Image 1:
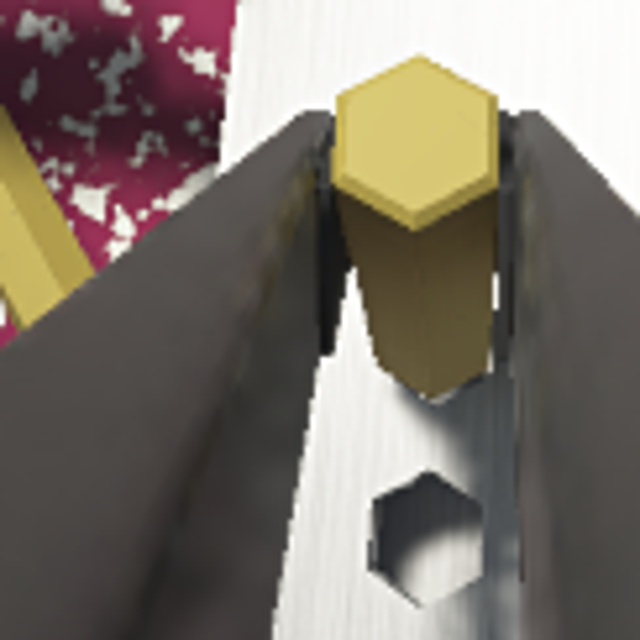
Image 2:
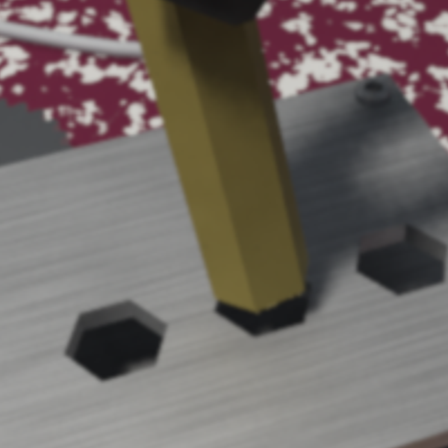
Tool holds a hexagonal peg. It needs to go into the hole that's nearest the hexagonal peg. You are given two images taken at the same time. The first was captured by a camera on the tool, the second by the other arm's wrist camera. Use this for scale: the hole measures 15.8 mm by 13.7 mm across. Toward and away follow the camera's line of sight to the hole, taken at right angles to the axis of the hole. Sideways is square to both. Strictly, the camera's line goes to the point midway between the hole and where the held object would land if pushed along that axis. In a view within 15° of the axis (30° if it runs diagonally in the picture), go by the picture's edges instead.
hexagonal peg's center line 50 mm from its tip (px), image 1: (422, 207)
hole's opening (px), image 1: (438, 340)
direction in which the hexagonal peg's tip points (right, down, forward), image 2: [0.21, 0.77, 0.60]
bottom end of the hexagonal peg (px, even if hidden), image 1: (433, 337)
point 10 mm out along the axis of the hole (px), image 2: (262, 251)
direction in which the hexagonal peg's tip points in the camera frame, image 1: [0.00, 0.41, 0.91]
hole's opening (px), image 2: (263, 297)
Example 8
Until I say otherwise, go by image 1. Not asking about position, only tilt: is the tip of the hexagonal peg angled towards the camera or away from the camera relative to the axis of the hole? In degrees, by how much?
away, 8.9°
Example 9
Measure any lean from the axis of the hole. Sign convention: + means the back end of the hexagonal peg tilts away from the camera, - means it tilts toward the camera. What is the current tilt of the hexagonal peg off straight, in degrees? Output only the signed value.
-8.9
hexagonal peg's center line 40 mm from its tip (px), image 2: (200, 36)
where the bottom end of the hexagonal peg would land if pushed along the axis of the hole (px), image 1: (439, 340)
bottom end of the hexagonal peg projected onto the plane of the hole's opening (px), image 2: (263, 297)
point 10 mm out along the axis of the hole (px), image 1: (417, 329)
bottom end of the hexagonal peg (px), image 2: (263, 283)
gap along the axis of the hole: 3 mm
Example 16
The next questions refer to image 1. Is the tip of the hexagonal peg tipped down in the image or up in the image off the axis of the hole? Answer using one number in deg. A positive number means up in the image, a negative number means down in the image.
-11.4
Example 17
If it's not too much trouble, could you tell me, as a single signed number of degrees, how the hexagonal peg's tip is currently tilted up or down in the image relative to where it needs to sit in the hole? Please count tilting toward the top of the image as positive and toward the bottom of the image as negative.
-11.4°
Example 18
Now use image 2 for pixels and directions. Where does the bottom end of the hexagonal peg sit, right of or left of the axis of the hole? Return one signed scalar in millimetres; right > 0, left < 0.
0
